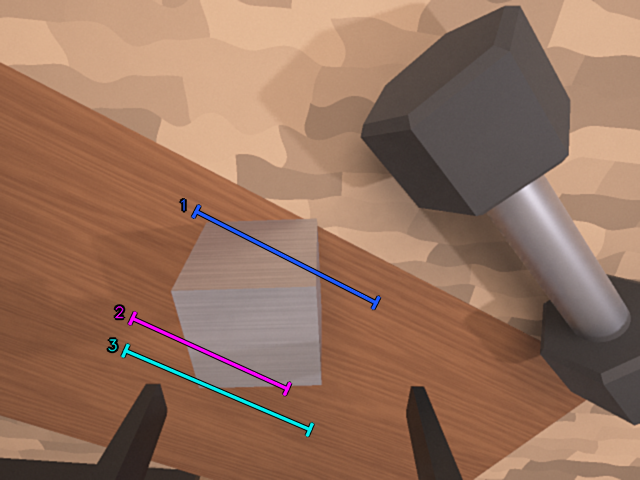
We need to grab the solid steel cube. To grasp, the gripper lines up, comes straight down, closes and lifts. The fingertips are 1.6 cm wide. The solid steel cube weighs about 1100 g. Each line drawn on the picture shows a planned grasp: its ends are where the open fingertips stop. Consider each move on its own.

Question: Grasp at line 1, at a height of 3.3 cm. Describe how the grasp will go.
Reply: It slips out as the fingers close.

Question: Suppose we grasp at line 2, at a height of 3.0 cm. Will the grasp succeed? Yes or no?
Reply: No

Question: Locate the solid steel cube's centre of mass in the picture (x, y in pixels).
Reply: (260, 299)
